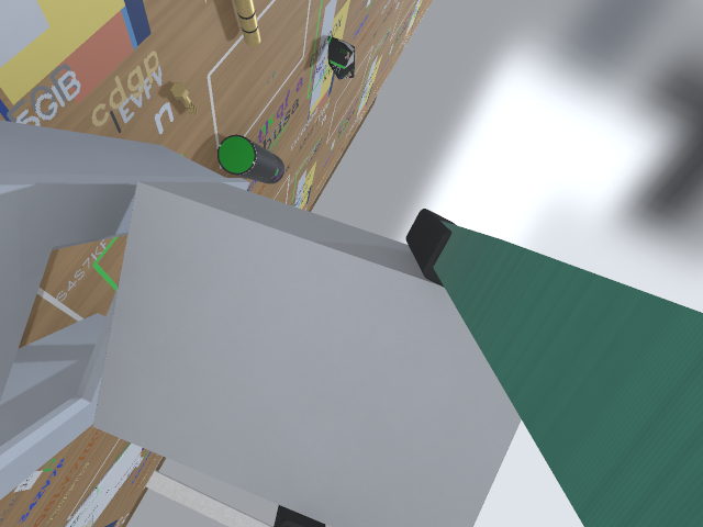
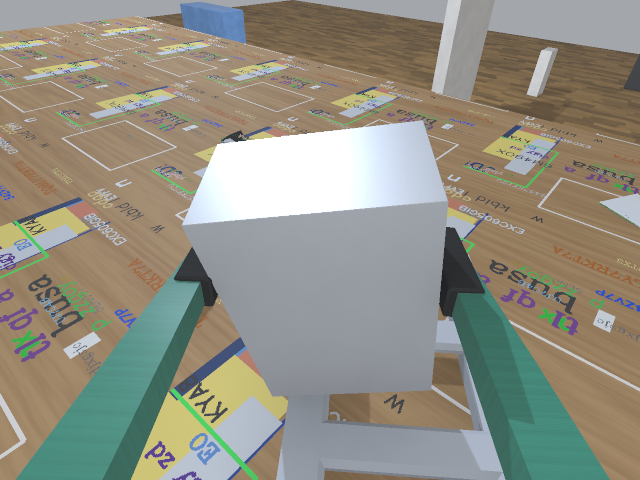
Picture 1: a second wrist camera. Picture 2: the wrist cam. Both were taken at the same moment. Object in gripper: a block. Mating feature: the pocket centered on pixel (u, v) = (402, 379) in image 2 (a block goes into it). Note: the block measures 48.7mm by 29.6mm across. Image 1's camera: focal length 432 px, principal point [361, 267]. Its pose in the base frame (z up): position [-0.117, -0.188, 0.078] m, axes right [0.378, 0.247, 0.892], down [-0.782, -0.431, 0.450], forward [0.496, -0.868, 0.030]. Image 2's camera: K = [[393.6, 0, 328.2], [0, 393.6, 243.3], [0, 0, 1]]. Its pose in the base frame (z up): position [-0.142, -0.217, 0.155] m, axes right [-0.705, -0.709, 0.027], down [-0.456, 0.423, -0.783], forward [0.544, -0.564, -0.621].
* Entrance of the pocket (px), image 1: [76, 343]
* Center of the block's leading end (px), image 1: [163, 293]
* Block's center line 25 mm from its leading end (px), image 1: [271, 333]
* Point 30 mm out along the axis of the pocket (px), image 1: [200, 403]
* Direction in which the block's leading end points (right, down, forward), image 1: [-0.94, -0.33, 0.11]
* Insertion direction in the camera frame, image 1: [-0.89, -0.45, -0.03]
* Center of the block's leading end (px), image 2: [349, 350]
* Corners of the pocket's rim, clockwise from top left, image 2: [333, 339], [464, 348], [485, 428], [328, 417]
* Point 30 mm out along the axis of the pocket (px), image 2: [416, 323]
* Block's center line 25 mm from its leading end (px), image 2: [340, 305]
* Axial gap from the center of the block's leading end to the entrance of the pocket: 12.9 mm
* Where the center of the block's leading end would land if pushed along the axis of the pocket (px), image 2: [347, 373]
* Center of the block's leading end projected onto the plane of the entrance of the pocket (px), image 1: [108, 265]

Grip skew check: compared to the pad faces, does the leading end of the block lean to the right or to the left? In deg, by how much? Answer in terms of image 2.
9 degrees right

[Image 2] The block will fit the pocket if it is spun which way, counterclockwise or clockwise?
clockwise

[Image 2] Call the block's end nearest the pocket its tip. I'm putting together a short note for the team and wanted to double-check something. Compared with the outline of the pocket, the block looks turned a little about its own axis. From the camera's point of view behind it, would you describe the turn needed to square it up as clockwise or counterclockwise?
Clockwise

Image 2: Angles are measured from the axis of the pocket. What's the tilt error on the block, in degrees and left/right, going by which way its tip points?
8° right

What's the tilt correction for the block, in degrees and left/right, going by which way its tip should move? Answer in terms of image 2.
8° left

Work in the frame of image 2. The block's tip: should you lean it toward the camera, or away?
toward

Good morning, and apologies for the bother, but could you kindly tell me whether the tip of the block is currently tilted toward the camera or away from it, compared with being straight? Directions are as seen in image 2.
Away

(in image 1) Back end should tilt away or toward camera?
away

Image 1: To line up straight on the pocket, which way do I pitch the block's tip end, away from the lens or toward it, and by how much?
Toward the lens, 10°
